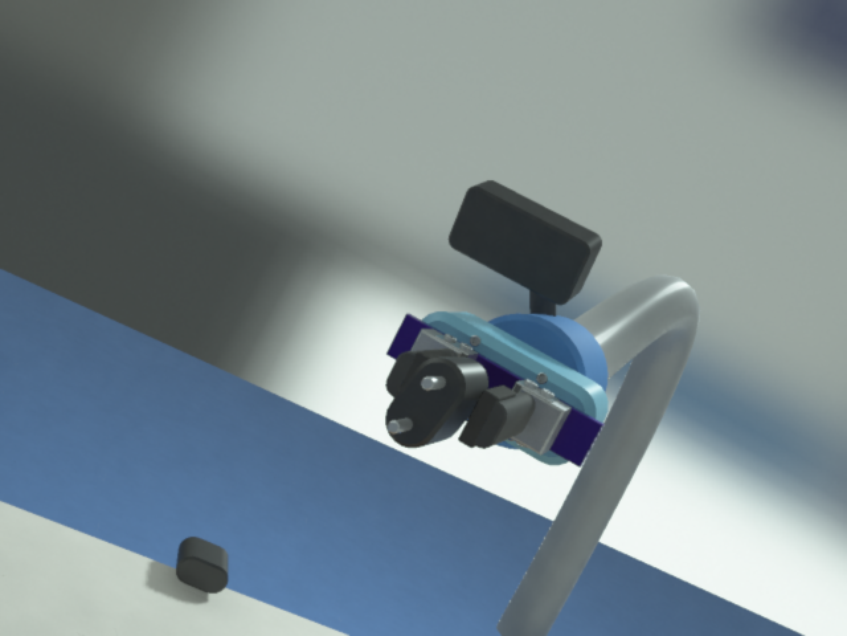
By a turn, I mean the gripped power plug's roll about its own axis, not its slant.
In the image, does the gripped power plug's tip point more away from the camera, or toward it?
Toward

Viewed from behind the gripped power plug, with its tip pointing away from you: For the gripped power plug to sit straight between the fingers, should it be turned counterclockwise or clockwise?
Clockwise
